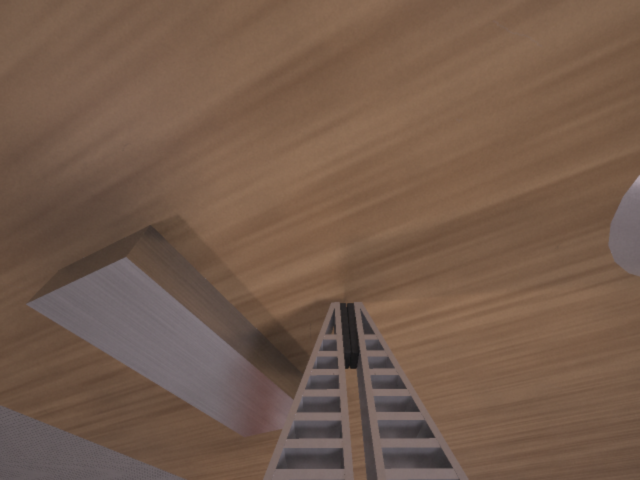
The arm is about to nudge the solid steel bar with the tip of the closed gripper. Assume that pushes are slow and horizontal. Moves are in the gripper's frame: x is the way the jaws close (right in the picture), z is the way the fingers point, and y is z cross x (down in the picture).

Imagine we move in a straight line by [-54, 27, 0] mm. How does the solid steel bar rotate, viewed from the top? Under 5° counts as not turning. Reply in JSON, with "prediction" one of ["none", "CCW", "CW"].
{"prediction": "none"}
